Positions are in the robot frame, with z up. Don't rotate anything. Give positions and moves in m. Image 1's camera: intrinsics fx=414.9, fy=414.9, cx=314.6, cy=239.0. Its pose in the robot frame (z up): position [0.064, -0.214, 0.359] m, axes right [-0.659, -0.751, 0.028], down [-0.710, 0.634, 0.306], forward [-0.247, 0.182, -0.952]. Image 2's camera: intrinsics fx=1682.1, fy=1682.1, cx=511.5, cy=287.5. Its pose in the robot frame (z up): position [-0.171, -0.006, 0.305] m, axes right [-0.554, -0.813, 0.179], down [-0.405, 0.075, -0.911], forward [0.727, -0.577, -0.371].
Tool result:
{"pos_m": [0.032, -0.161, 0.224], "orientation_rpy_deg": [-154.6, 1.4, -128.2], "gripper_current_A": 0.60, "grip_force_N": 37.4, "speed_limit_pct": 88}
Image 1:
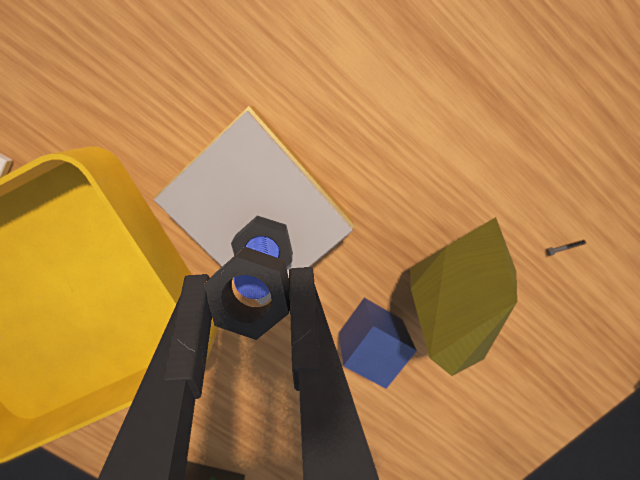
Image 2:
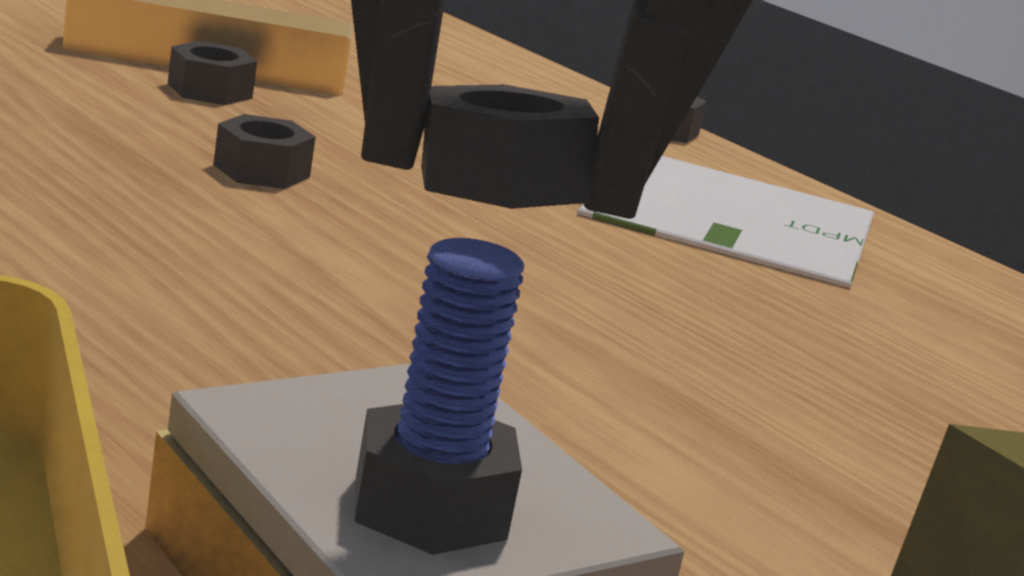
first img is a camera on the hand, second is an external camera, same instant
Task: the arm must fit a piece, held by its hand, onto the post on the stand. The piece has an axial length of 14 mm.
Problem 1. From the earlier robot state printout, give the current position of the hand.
[0.032, -0.161, 0.224]

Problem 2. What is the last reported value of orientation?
[-154.6, 1.4, -128.2]

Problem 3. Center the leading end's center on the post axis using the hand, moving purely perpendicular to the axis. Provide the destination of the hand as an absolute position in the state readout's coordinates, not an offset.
[0.031, -0.158, 0.224]
